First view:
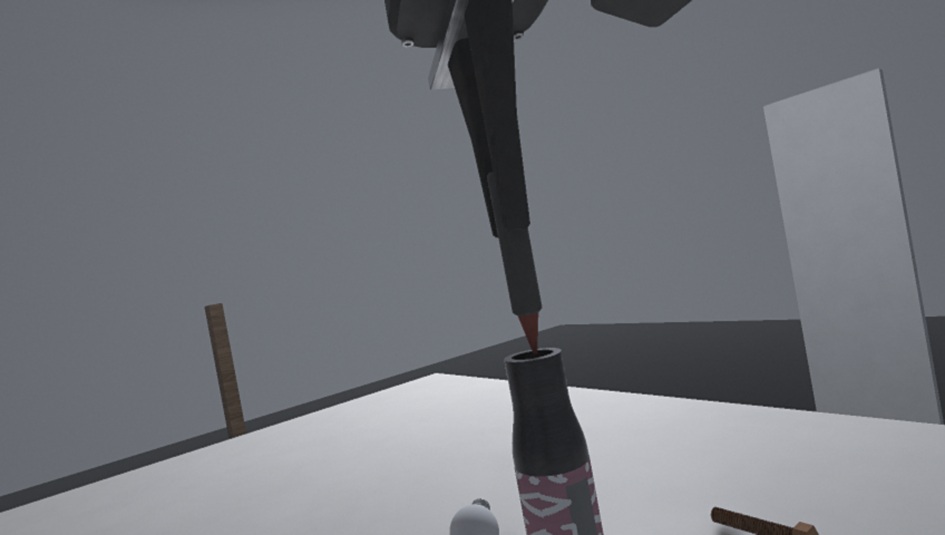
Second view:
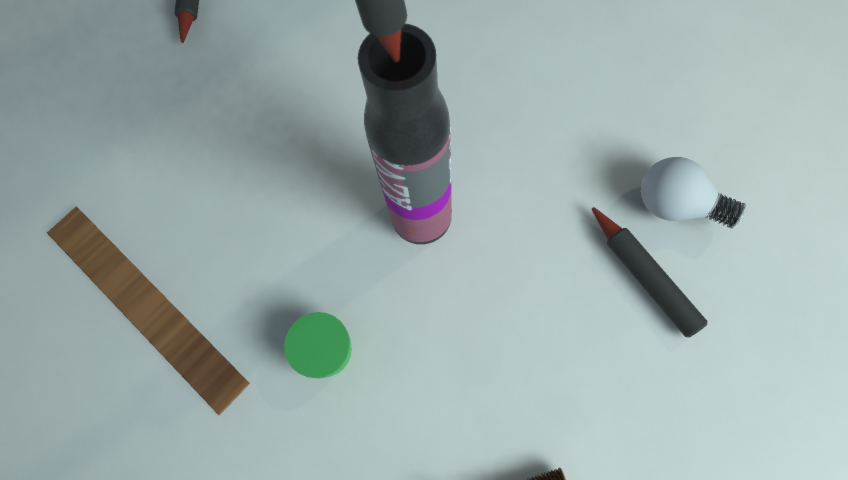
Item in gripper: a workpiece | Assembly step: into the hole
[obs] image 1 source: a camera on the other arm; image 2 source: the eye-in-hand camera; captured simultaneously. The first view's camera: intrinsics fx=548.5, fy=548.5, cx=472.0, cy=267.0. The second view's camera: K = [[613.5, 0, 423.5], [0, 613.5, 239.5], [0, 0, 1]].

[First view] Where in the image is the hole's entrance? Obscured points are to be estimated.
(532, 354)

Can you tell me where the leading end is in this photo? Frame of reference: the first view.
(535, 353)

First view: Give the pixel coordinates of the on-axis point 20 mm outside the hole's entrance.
(522, 299)

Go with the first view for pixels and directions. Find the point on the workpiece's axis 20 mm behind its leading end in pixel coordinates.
(525, 299)

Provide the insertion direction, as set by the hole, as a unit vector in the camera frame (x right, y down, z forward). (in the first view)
[0.18, 0.98, 0.01]

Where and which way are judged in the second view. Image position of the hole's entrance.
(396, 56)

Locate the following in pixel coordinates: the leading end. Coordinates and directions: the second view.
(396, 59)

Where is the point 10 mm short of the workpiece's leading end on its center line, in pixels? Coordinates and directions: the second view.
(389, 34)

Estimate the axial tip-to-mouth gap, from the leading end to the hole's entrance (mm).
0.2

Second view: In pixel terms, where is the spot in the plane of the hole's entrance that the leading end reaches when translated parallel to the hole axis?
(396, 59)

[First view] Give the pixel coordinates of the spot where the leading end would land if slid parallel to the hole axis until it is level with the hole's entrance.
(535, 353)

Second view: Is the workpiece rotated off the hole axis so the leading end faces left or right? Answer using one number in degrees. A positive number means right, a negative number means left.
+4.2

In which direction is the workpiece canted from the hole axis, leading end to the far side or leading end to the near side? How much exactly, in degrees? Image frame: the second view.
2.9° to the near side

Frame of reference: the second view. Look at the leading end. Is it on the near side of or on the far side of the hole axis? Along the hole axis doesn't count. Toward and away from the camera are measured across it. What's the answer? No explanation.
near side

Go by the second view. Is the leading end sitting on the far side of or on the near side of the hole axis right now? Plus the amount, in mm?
1.1 mm to the near side
